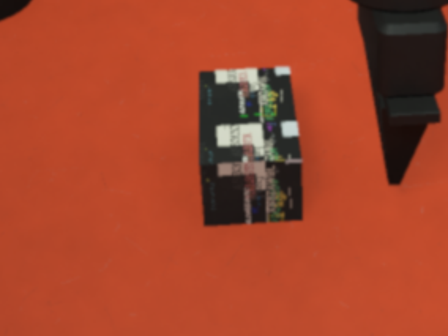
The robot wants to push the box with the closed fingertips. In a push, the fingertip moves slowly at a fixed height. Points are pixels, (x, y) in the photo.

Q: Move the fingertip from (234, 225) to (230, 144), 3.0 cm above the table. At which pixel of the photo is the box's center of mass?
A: (248, 142)

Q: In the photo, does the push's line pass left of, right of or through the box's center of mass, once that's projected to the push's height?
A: Left of it

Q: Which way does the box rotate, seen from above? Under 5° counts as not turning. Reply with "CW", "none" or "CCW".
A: CW
